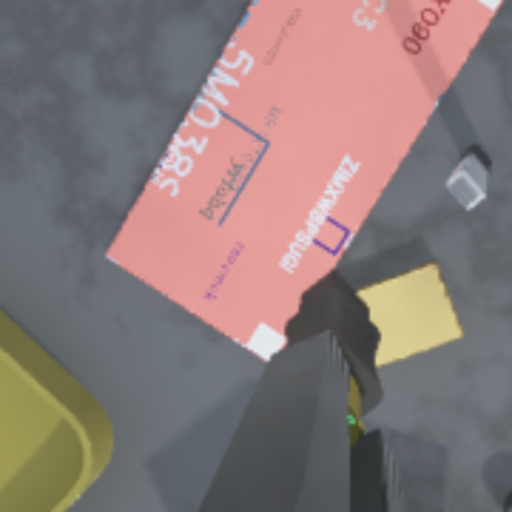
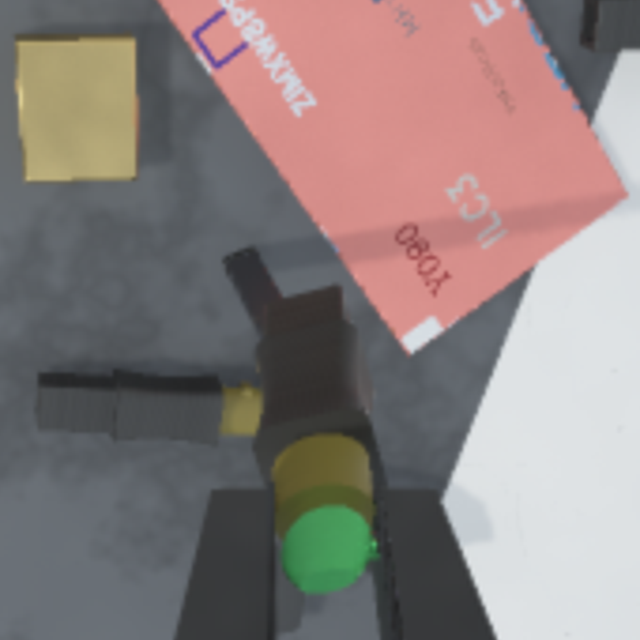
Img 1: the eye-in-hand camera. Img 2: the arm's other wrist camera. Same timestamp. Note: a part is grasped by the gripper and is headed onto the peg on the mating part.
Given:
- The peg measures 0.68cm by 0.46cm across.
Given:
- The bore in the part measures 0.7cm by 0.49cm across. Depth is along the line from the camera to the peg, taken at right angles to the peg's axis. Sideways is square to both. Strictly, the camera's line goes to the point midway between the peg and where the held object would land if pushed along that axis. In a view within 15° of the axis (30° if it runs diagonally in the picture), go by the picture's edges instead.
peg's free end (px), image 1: (465, 190)
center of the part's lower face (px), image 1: (335, 301)
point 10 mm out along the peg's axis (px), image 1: (463, 194)
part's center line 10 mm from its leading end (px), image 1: (333, 319)
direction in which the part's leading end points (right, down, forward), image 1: [0.00, -0.32, 0.95]
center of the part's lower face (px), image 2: (310, 319)
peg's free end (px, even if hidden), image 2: (370, 500)
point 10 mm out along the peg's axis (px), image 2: (388, 532)
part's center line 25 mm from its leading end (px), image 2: (316, 402)
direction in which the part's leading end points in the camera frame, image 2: [0.00, -0.55, 0.84]
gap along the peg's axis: 1.2 mm
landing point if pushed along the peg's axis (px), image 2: (308, 316)
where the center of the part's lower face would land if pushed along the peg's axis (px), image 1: (336, 300)
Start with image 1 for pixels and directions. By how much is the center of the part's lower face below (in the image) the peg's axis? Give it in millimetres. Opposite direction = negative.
21.7
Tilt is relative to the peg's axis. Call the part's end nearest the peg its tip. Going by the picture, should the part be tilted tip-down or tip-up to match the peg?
tip-down
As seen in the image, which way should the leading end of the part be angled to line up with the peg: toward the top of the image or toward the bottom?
bottom
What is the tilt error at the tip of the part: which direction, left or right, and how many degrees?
Left, 7°
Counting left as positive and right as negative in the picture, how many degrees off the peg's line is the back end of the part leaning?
-7°
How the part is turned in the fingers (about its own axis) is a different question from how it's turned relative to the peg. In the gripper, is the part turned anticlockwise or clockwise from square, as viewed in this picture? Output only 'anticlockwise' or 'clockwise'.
anticlockwise
